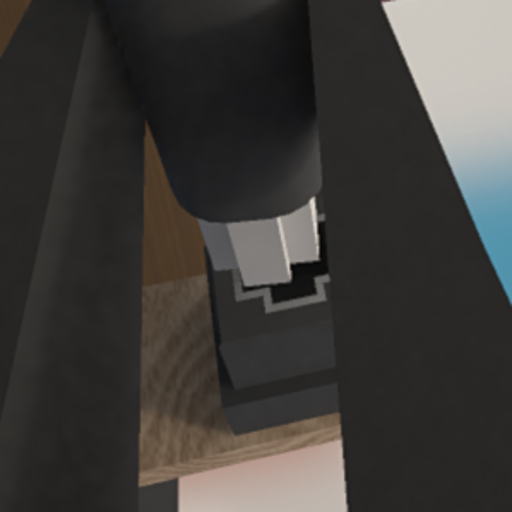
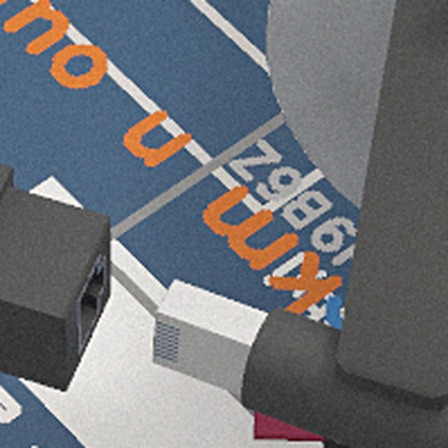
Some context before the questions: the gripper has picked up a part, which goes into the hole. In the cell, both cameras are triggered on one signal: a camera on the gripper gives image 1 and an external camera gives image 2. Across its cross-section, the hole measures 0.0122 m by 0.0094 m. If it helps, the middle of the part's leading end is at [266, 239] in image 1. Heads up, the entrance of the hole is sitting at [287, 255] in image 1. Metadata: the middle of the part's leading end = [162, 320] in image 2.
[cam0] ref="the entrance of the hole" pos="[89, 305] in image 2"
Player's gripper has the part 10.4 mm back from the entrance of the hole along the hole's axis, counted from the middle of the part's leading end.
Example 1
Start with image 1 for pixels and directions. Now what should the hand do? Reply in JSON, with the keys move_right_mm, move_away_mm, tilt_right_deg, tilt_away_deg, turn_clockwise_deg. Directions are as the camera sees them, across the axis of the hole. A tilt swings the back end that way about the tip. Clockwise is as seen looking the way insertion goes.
{"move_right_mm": 2.0, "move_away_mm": 2.4, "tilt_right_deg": 0, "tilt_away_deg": -3, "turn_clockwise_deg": -7}
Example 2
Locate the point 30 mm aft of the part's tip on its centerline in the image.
[228, 75]
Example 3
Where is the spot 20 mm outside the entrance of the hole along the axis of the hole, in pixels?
[272, 176]
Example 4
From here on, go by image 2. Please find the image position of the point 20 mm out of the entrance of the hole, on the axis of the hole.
[219, 345]
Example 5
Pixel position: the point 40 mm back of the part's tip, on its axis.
[420, 416]
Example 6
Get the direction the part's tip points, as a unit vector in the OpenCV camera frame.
[-0.90, -0.36, 0.24]
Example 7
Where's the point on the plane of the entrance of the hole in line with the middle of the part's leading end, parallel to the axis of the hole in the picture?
[95, 300]
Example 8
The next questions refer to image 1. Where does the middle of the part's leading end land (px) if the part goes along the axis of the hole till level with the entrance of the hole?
[274, 276]
